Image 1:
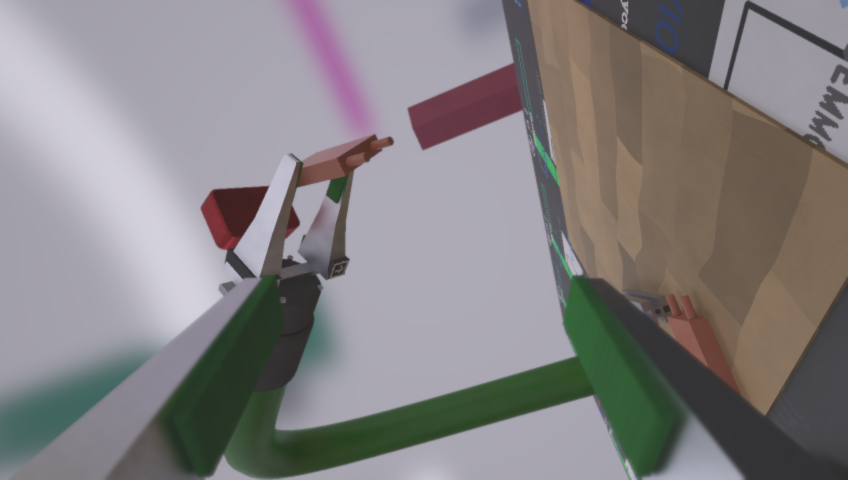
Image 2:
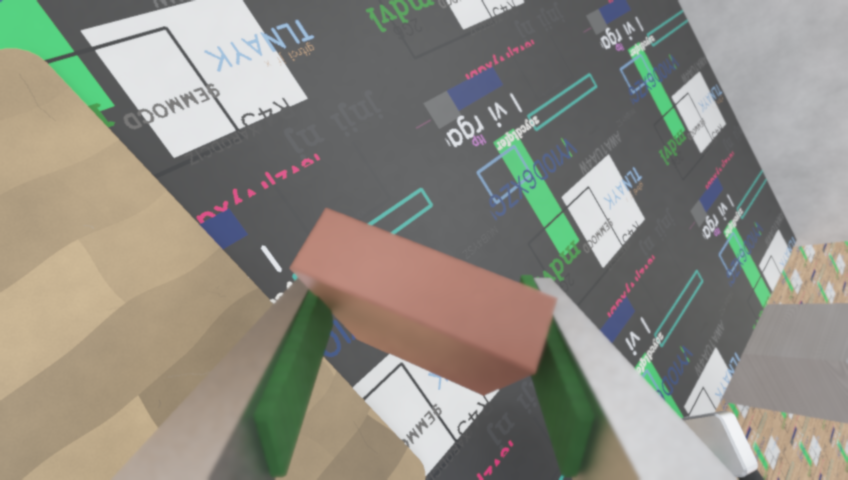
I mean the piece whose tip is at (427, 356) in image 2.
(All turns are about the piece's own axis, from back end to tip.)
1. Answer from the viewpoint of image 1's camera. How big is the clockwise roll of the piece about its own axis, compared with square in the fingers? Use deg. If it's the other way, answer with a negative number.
-23.4

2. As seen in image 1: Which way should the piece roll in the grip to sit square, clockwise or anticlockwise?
clockwise

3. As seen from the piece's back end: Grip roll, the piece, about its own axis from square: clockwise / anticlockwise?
clockwise

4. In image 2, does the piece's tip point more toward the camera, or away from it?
away

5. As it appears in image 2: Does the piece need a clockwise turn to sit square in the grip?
no
